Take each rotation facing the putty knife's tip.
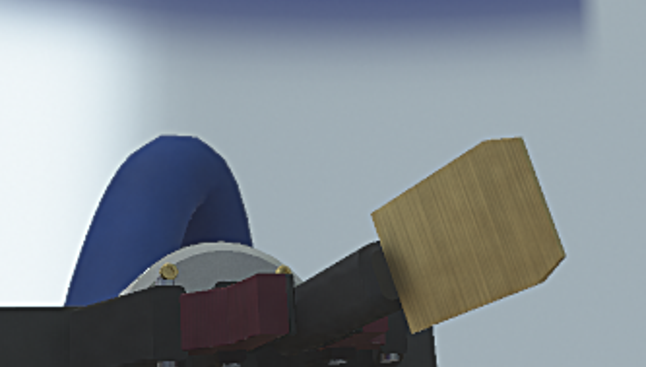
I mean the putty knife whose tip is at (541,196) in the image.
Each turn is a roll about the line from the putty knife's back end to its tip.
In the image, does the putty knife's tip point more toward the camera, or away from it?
toward
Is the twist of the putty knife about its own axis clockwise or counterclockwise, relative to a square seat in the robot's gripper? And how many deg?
15° counterclockwise
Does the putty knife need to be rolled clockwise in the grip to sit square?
yes
